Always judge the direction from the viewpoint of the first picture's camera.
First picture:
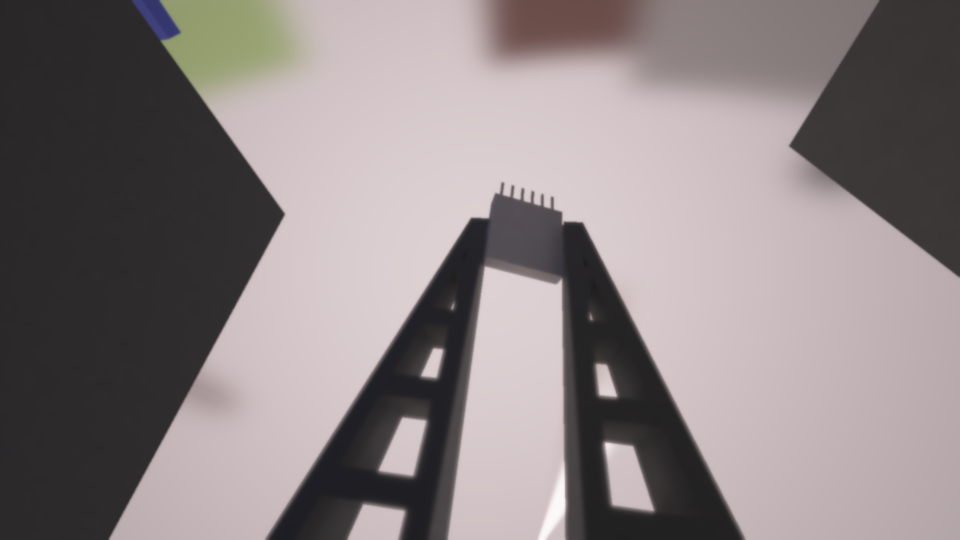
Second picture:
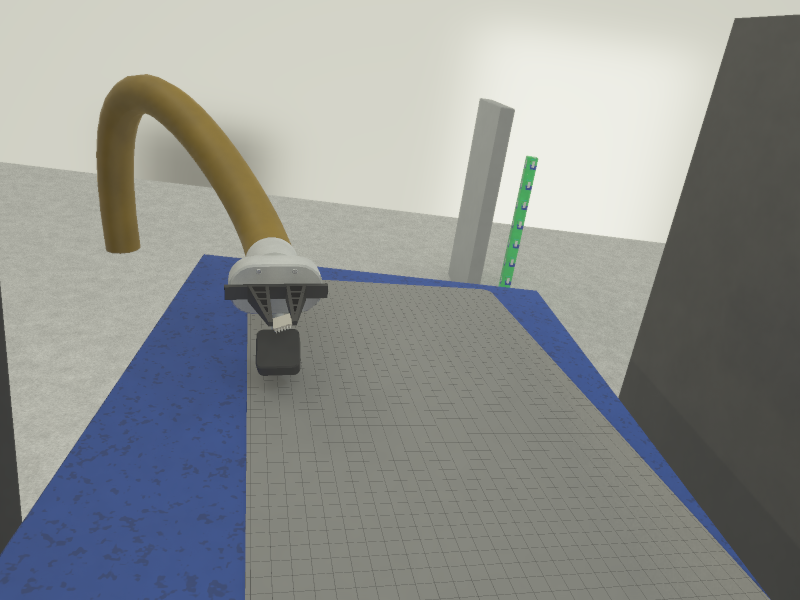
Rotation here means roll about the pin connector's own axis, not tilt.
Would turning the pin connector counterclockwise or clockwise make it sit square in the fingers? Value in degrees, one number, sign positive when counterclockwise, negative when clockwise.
18
